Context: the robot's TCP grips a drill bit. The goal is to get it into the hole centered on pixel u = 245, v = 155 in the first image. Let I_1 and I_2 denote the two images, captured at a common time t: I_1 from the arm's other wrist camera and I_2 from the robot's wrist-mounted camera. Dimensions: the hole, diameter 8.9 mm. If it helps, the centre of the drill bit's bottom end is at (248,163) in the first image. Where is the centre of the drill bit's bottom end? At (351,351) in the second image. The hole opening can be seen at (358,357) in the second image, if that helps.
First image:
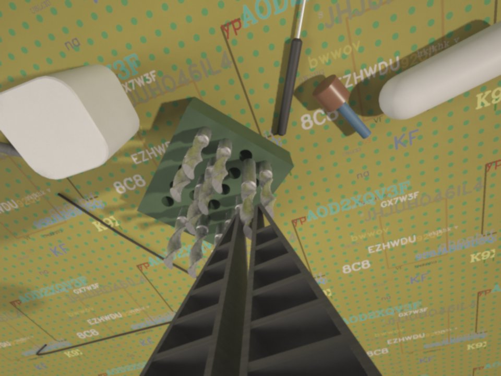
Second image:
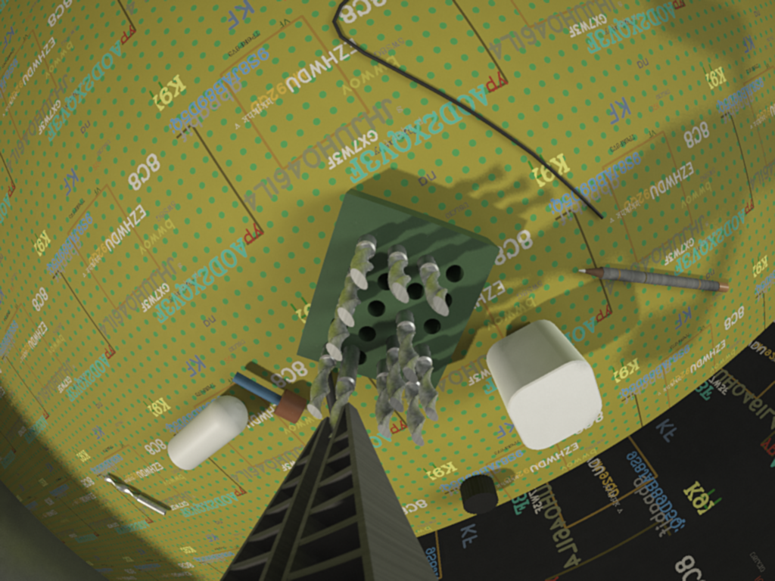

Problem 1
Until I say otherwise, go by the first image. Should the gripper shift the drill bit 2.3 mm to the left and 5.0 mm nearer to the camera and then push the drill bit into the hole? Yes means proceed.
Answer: Yes. It's already straight, so go ahead.
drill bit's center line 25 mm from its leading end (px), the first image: (248,182)
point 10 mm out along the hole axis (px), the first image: (245,162)
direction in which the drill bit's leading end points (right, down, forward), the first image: [0.00, -0.50, 0.87]
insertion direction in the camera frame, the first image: [0.00, -0.50, 0.87]
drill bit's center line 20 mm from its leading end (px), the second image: (348,371)
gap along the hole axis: 1.2 mm
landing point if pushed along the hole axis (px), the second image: (351,350)
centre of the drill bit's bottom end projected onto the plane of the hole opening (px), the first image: (248,163)
